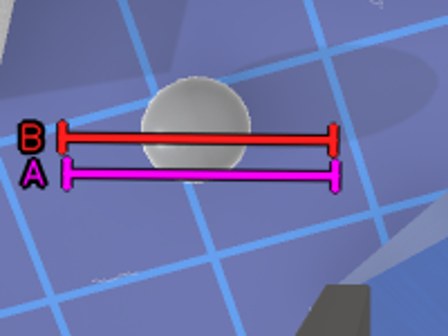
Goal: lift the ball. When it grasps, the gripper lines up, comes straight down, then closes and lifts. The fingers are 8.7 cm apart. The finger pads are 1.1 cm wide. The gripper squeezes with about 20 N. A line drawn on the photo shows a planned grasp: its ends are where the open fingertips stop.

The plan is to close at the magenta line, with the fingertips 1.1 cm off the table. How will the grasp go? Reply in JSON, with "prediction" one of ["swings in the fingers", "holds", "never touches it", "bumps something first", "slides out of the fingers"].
{"prediction": "slides out of the fingers"}
